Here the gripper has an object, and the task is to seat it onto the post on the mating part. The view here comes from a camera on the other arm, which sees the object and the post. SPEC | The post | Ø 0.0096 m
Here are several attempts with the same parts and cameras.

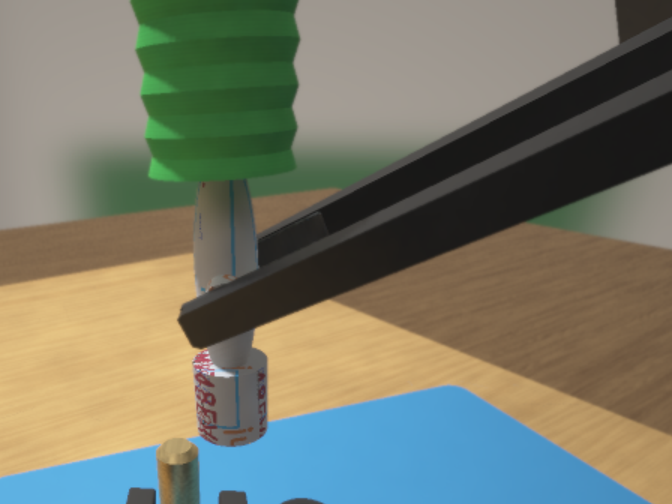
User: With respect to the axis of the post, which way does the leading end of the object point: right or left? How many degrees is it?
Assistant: 3° right
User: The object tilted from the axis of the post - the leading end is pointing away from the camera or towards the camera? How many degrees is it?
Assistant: 1° towards

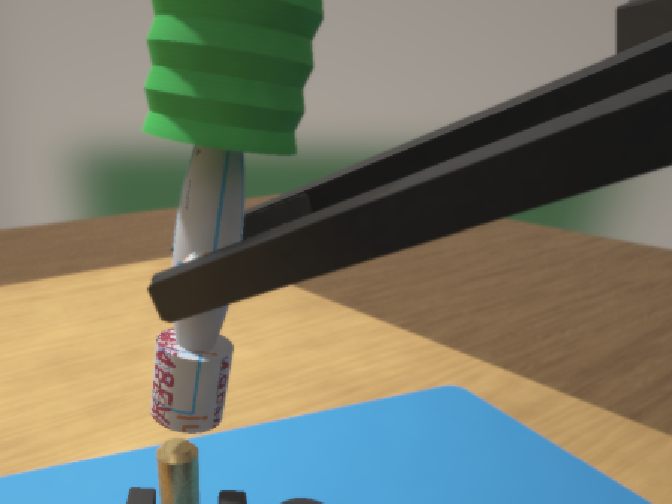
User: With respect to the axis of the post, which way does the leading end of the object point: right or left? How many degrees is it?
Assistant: 8° left
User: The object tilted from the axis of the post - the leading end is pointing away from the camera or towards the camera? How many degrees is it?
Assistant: 1° away

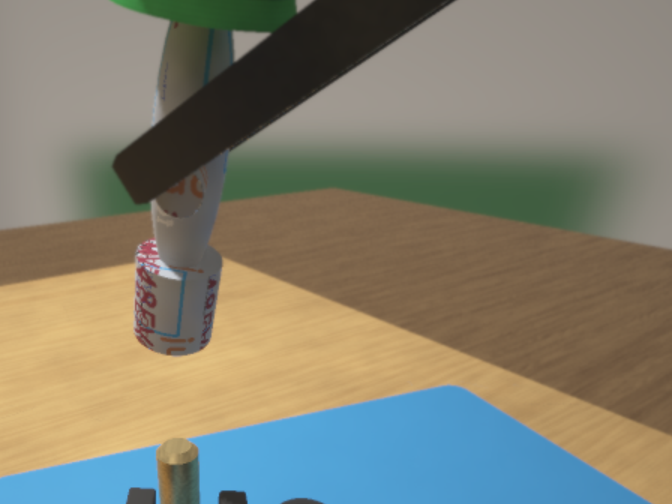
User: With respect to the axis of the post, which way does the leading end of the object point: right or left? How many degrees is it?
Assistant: 7° left
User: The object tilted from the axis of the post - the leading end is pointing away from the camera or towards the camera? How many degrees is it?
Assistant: 14° away
